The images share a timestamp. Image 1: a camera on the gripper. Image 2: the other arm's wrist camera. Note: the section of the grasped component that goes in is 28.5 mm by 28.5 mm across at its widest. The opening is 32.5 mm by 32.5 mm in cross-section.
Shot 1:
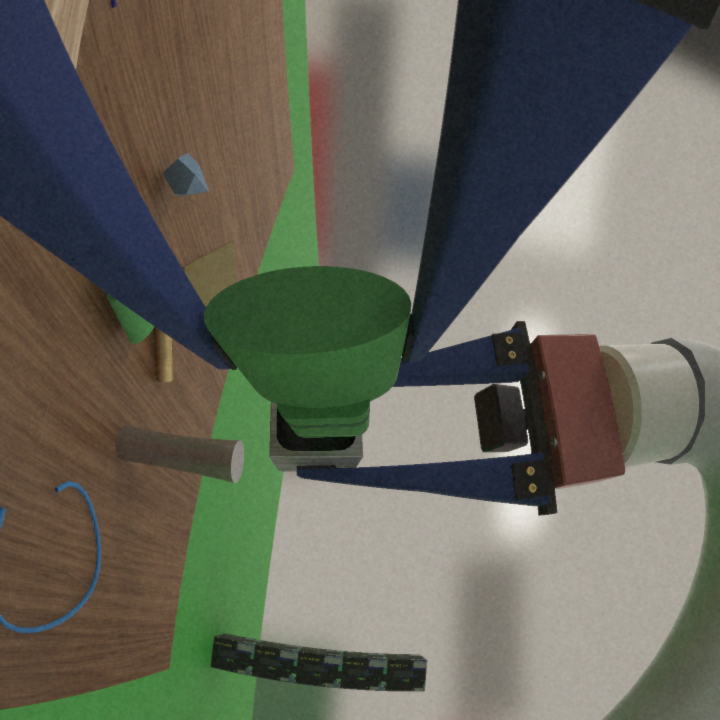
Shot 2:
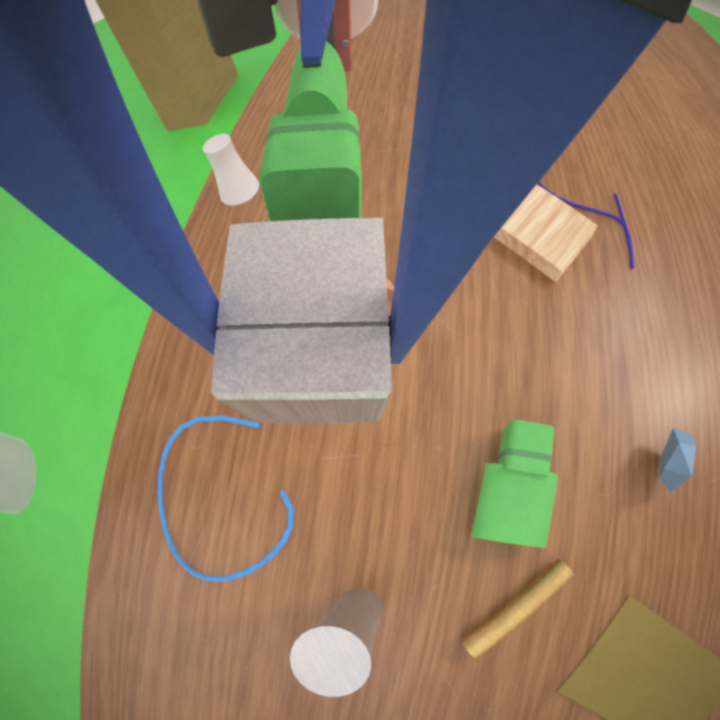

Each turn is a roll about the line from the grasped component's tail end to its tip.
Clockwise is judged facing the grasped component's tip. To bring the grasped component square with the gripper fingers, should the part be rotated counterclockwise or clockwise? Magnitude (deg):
0 degrees
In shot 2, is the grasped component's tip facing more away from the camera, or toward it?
toward
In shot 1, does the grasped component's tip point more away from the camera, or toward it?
away
